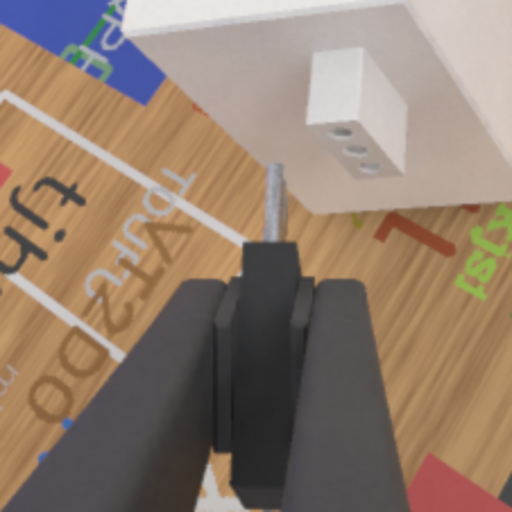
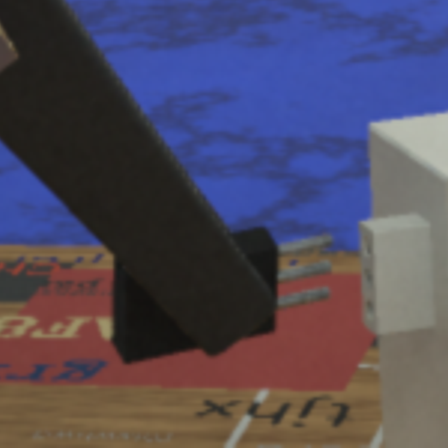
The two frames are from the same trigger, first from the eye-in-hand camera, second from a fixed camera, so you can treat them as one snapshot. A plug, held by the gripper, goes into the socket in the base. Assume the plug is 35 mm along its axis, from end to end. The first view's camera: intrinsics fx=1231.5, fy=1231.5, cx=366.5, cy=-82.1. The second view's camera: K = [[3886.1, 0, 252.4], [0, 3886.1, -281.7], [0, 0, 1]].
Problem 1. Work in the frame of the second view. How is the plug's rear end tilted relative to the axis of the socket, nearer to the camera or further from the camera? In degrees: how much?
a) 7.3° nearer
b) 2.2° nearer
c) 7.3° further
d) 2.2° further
b

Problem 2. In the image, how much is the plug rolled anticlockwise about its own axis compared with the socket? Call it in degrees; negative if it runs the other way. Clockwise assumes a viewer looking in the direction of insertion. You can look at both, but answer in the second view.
-20.2

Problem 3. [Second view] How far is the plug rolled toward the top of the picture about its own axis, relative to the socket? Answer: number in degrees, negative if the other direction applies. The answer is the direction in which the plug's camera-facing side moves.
-20.2

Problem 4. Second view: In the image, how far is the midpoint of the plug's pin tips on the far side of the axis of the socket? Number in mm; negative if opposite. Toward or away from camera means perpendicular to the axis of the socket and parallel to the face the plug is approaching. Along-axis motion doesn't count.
9.8

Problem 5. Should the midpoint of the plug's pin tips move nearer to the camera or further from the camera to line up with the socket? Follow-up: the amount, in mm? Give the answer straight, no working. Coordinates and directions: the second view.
9.8 mm nearer

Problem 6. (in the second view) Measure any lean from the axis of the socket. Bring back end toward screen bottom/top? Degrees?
Toward screen top, 3.3°

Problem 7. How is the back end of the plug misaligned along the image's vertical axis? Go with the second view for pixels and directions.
Tilted down
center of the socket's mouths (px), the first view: (356, 151)
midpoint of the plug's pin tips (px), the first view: (277, 181)
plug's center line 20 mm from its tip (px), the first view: (270, 351)
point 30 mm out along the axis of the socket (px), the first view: (336, 415)
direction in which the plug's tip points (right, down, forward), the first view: [0.00, -0.84, 0.54]
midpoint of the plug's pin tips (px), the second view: (329, 266)
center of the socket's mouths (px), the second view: (368, 278)
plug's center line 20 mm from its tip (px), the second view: (210, 291)
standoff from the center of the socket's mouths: 2.8 mm
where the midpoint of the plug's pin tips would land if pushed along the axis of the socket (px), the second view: (346, 264)
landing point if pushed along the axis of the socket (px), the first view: (280, 159)

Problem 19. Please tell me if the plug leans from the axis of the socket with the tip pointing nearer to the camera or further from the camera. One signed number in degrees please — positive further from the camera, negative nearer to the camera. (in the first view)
-1.0
